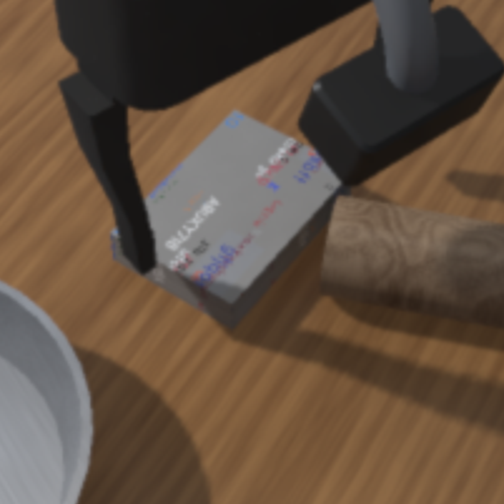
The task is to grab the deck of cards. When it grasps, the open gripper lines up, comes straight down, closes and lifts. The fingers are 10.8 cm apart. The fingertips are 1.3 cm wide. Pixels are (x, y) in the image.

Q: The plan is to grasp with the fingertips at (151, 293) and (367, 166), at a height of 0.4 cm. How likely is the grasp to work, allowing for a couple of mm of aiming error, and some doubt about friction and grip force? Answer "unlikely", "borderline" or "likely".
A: likely
